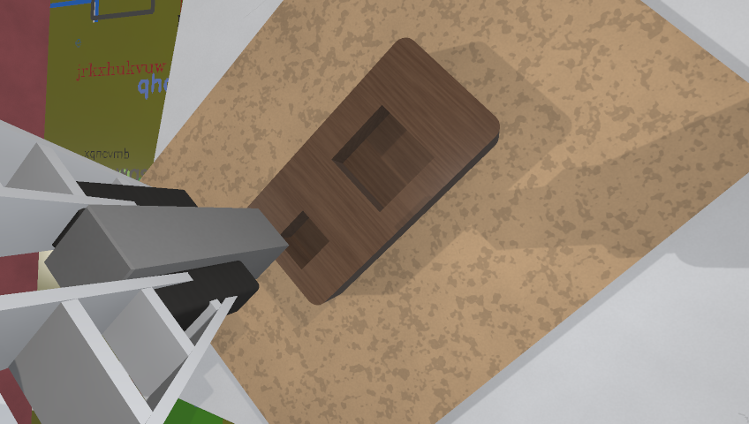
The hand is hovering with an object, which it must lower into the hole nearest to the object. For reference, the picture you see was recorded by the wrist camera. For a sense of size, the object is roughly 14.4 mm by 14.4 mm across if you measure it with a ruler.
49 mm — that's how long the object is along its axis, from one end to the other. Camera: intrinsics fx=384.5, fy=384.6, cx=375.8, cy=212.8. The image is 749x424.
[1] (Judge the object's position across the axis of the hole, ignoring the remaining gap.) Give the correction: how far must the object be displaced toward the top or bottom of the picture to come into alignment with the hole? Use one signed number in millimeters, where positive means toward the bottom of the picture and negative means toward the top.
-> +0.7 mm
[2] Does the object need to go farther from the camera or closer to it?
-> Farther from the camera, by 2.1 mm.
